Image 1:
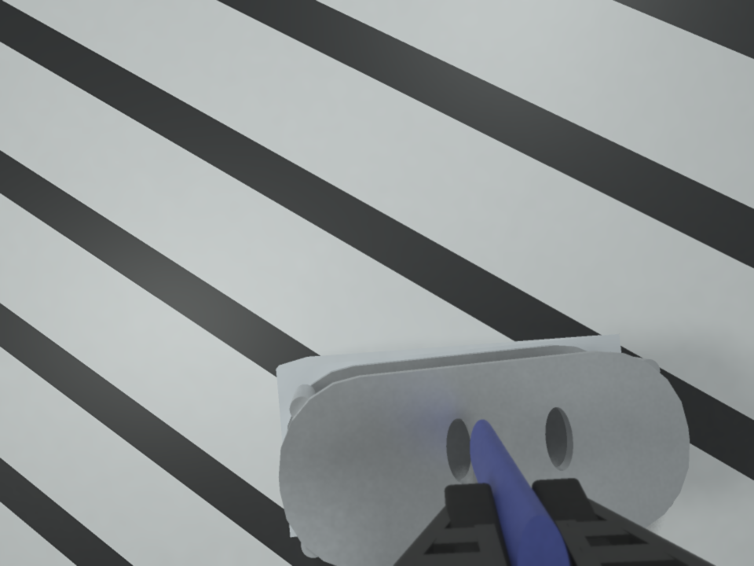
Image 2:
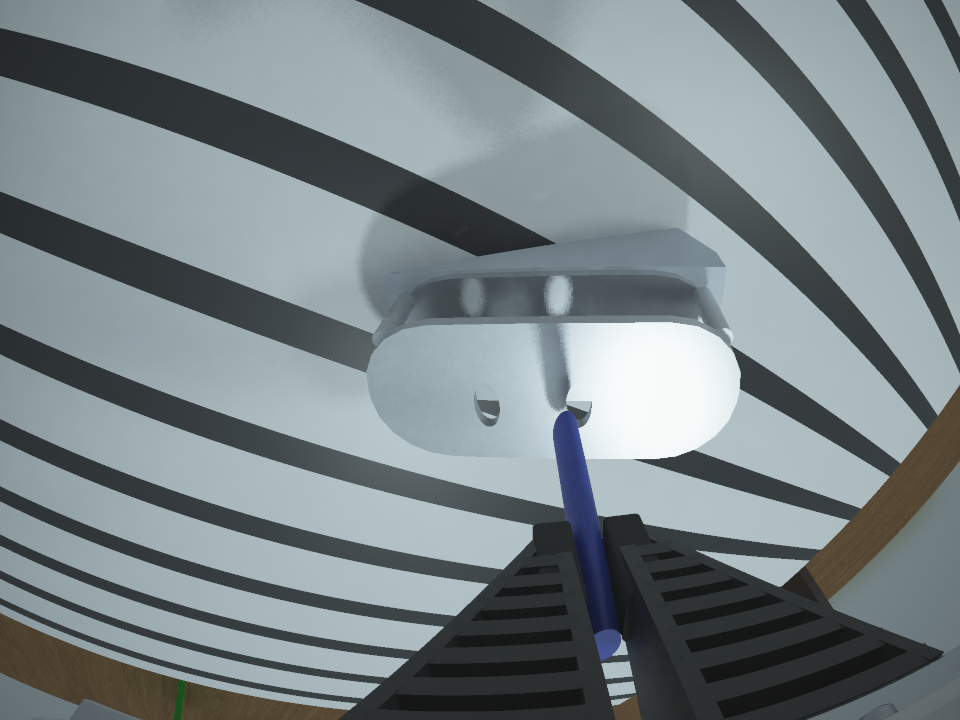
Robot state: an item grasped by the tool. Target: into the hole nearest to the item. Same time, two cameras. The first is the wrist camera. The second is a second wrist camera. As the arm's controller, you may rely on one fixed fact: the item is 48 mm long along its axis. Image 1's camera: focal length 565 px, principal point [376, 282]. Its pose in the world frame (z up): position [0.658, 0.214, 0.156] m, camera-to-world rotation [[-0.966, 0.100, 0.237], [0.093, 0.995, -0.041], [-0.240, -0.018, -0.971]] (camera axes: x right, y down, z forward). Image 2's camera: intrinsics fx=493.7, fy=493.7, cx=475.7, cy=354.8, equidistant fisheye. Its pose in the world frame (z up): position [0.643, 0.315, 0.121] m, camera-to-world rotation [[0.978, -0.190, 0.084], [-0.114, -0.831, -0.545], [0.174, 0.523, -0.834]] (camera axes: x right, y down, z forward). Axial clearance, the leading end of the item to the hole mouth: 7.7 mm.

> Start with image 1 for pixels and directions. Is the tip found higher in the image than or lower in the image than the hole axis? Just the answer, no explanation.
higher
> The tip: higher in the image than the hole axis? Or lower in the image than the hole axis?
higher
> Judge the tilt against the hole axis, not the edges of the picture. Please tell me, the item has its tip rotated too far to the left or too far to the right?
Too far to the right.
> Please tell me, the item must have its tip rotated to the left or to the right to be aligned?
To the left.
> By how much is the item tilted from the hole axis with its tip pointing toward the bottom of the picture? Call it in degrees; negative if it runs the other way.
-1
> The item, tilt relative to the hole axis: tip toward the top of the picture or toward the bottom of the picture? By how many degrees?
up, 1 deg
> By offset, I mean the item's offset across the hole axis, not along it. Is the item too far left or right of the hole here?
right
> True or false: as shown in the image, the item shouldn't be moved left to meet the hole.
False
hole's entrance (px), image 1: [460, 450]
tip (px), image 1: [484, 452]
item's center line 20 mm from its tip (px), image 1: [501, 487]
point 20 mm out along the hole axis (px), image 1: [490, 480]
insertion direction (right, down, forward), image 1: [-0.10, 0.05, 0.99]
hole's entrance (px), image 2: [578, 406]
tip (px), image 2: [565, 433]
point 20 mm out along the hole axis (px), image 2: [578, 472]
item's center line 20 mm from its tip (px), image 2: [579, 506]
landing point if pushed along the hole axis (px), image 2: [566, 410]
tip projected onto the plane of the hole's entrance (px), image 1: [473, 443]
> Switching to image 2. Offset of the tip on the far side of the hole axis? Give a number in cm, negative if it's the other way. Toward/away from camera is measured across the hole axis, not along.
0.12
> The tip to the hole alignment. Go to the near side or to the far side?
near side
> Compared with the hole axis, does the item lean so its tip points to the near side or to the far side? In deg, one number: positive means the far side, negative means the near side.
0
